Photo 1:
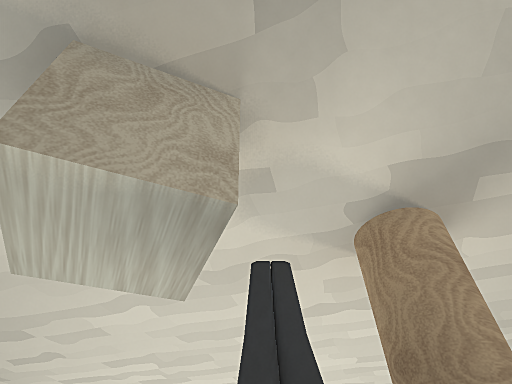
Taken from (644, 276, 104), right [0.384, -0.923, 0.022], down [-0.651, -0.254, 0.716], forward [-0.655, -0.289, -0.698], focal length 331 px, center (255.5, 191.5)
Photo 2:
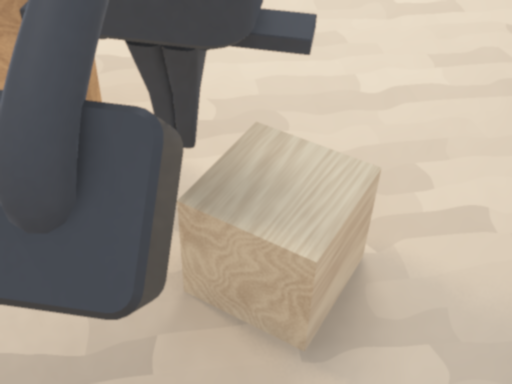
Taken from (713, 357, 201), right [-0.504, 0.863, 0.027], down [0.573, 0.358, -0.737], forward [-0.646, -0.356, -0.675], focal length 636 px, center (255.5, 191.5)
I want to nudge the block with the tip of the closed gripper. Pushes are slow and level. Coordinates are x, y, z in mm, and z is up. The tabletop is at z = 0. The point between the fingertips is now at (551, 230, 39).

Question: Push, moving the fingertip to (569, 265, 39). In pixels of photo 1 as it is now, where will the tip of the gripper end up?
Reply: (187, 209)

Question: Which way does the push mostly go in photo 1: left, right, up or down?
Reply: left

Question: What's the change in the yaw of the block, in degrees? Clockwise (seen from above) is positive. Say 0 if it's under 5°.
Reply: -17

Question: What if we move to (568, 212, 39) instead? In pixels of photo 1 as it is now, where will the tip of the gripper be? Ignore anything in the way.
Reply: (341, 247)

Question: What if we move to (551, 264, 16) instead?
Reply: (186, 192)
